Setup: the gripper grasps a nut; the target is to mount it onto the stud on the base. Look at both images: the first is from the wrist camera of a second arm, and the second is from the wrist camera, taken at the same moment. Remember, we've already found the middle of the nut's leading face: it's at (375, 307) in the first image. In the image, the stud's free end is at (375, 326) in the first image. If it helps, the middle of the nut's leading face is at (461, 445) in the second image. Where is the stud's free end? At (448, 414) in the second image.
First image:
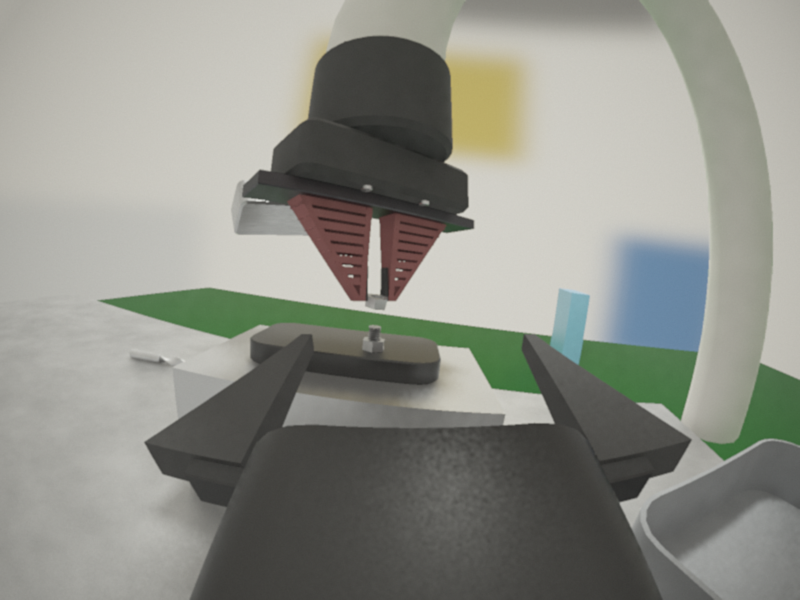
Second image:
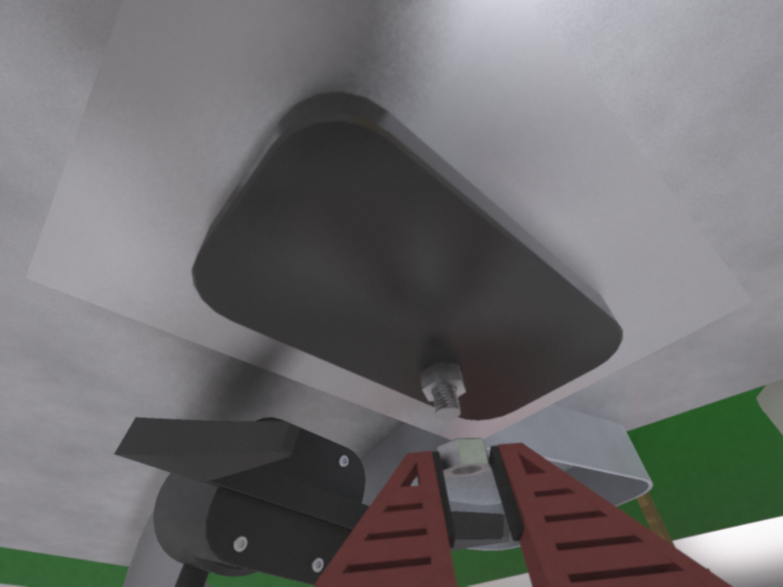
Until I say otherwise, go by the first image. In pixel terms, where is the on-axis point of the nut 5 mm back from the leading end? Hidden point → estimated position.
(377, 296)
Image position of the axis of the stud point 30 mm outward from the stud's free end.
(380, 262)
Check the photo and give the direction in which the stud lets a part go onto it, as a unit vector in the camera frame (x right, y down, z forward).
[-0.10, 0.99, 0.11]
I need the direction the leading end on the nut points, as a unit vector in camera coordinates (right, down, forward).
[-0.21, 0.96, 0.20]
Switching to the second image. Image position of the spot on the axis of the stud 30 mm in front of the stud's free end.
(475, 566)
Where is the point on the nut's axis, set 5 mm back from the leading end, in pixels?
(466, 469)
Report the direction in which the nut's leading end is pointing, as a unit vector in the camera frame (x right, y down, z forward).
[-0.09, -0.79, 0.61]
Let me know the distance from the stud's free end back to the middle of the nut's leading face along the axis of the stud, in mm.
8.8
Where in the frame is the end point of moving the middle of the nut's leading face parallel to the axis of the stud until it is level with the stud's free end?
(454, 408)
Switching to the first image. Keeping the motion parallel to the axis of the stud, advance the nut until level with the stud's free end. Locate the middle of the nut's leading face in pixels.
(373, 325)
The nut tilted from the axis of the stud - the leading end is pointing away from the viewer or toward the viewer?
away
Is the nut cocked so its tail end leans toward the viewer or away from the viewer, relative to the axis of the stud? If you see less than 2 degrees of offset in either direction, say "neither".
toward
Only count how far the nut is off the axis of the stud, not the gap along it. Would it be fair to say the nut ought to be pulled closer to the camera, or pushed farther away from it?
pulled
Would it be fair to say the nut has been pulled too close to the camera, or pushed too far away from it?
pushed
